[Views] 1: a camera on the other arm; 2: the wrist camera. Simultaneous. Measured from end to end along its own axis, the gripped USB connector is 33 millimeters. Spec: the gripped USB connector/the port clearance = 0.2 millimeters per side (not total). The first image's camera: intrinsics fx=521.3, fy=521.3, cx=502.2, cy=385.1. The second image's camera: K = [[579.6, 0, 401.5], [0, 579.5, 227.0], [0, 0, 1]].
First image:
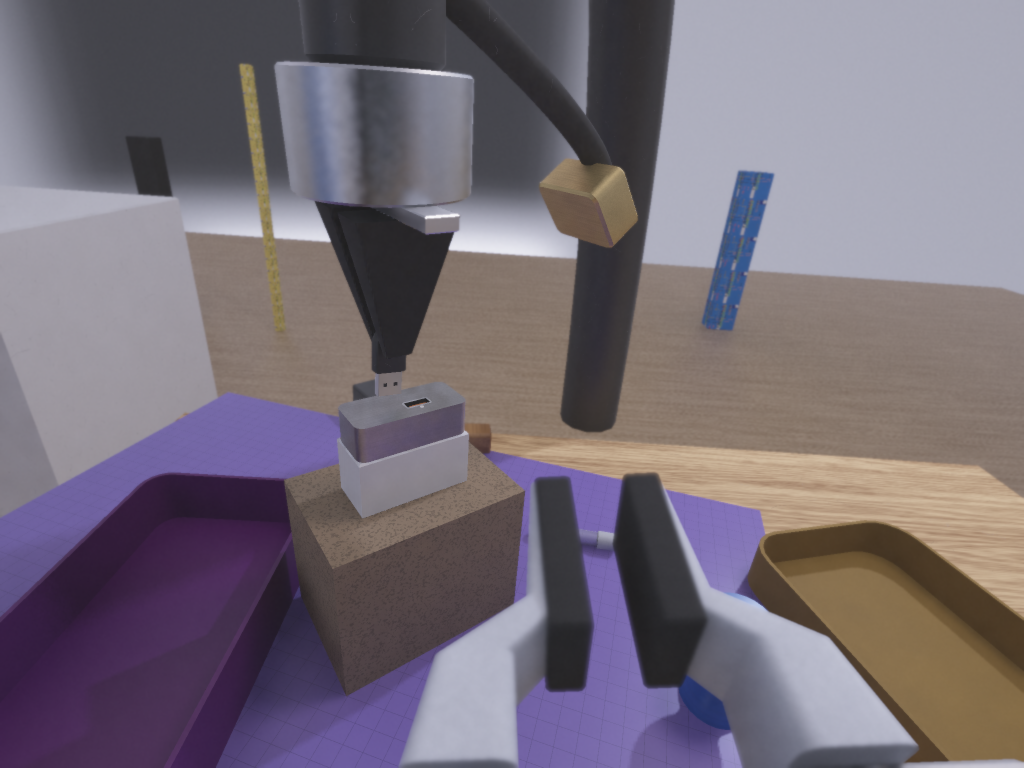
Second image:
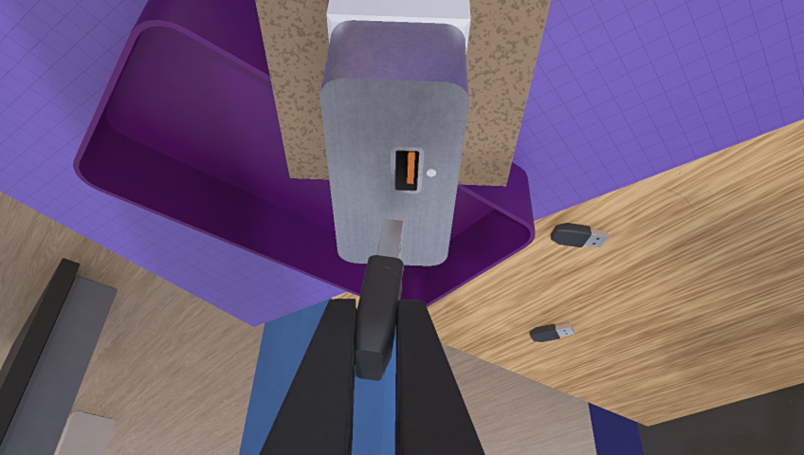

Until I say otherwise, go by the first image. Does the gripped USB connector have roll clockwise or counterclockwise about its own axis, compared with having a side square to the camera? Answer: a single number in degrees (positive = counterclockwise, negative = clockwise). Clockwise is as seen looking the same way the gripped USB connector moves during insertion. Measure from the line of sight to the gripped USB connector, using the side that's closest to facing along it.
23
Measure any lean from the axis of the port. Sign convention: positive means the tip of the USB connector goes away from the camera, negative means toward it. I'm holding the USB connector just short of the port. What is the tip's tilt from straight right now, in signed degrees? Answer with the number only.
-7
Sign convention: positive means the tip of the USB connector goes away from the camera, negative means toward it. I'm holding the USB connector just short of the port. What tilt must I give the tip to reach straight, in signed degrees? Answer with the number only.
7
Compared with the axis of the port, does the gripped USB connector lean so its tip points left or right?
left
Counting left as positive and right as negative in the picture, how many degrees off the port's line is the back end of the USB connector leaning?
-3°
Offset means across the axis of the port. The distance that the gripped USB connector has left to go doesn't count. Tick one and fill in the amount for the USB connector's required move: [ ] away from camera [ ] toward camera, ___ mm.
Away from camera, 3.8 mm
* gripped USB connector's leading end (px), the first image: x=388, y=394
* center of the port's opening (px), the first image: x=417, y=402
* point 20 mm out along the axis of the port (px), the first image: x=416, y=366
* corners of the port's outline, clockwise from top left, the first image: x=403, y=403, x=425, y=398, x=430, y=402, x=408, y=407
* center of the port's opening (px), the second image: x=406, y=171
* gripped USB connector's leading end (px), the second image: x=393, y=237
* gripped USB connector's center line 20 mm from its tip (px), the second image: x=379, y=309
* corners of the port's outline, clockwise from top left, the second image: x=395, y=149, x=419, y=150, x=417, y=190, x=394, y=190
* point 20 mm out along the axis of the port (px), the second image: x=403, y=246
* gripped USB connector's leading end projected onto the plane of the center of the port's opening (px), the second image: x=394, y=212
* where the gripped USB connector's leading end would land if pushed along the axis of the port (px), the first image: x=388, y=407
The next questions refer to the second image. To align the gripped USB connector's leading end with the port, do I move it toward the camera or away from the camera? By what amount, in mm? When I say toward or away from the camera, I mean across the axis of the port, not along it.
14.2 mm toward
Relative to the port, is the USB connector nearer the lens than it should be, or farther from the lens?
Farther
